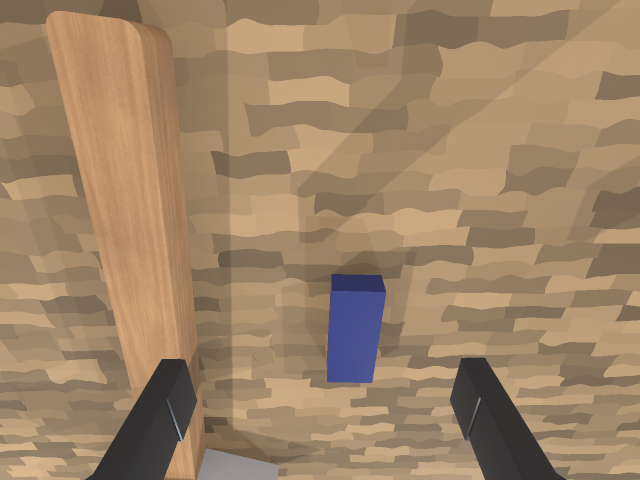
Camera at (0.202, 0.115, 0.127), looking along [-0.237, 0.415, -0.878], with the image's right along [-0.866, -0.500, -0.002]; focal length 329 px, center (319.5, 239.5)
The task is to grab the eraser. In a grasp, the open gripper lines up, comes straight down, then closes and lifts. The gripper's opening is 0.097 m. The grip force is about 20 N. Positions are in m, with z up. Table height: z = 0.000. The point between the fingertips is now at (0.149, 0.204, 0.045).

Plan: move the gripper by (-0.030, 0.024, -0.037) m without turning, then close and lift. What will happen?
It's held firmly, and lifts cleanly.
